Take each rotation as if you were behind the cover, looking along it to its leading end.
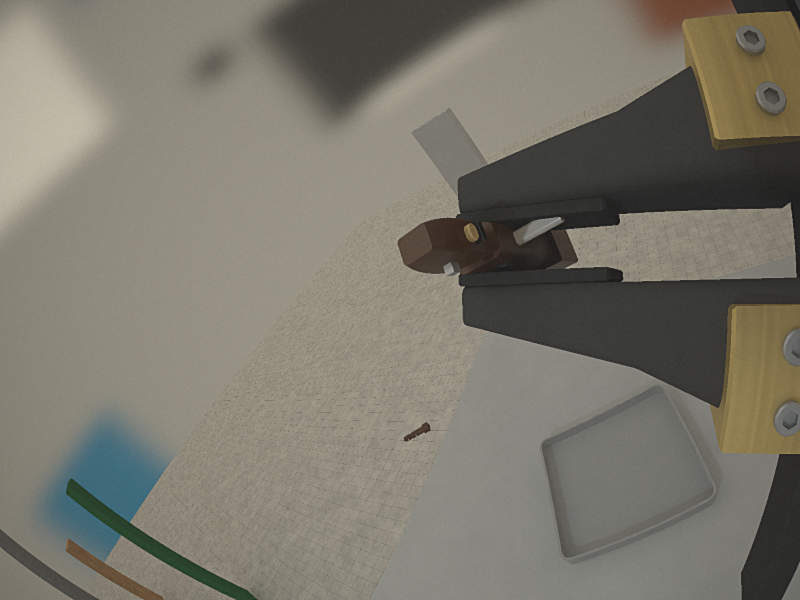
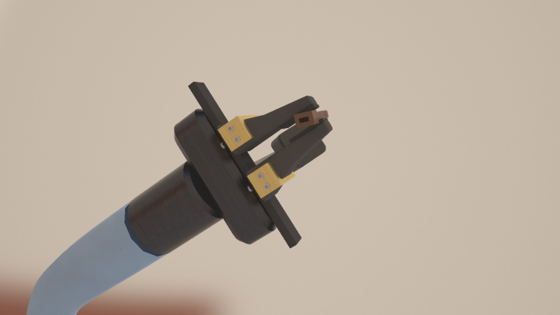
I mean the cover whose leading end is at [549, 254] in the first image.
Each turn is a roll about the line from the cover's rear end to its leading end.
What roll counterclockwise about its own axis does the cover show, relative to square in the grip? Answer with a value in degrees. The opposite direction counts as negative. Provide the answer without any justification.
21
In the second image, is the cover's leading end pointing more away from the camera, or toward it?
Toward
